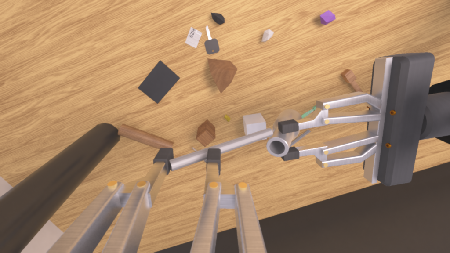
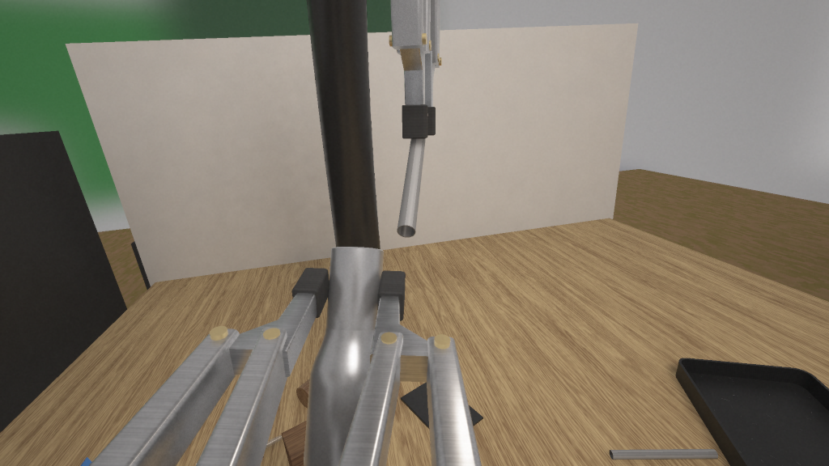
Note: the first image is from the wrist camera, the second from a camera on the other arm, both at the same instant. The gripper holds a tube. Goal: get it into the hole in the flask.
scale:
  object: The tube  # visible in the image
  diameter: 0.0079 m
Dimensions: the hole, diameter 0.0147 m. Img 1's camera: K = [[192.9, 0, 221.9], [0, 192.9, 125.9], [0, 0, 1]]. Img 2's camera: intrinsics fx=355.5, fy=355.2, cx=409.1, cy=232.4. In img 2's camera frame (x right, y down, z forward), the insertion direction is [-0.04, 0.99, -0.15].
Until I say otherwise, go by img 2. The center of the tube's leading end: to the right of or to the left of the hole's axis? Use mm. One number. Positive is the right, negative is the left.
+19.7
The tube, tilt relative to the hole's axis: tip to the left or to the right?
Left
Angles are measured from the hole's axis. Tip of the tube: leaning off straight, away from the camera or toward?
Toward
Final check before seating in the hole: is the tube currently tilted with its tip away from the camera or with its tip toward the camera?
It is tilted with its tip 32° toward the camera.
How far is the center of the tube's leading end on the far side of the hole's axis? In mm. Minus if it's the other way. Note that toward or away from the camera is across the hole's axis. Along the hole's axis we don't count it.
+1.9
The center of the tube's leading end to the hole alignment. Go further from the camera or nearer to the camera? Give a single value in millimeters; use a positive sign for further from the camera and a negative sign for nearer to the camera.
-1.9
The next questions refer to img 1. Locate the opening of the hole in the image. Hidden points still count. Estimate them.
[277, 147]
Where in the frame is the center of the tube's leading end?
[269, 132]
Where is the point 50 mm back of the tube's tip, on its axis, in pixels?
[222, 148]
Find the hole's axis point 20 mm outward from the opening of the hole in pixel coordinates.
[272, 157]
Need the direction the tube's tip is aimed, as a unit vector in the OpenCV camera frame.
[0.85, -0.23, 0.47]
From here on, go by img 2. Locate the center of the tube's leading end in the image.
[406, 231]
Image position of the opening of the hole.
[357, 249]
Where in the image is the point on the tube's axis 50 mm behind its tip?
[415, 158]
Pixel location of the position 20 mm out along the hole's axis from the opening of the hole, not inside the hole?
[360, 201]
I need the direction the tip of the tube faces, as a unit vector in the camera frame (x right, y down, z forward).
[-0.09, 0.76, -0.65]
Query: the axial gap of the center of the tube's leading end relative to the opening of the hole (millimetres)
8.7 mm
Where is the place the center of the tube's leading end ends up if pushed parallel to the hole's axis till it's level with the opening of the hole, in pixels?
[405, 252]
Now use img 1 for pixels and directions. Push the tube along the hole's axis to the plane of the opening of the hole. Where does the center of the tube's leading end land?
[272, 128]
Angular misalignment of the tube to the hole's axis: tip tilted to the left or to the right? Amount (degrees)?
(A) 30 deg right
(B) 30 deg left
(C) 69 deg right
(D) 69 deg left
A
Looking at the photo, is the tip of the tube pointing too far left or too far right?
It's pointing too far right.
